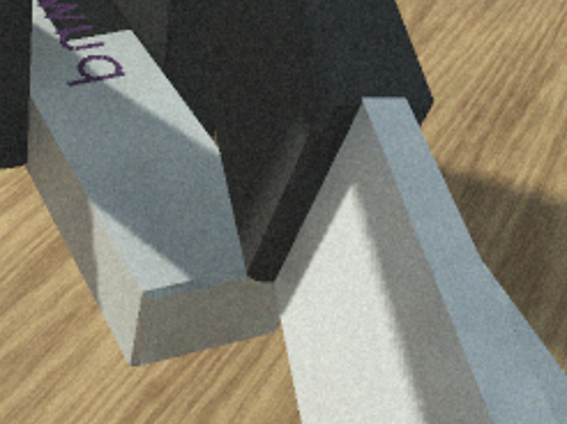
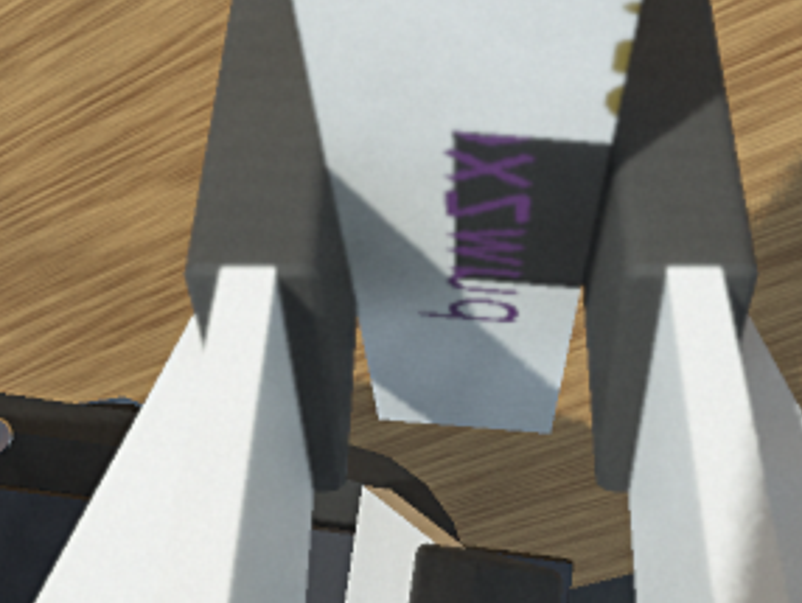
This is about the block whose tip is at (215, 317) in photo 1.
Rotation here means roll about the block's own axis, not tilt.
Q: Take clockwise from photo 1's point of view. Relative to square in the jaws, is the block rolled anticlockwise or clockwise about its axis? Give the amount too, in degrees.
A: 5 degrees anticlockwise

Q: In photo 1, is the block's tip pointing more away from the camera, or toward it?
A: toward
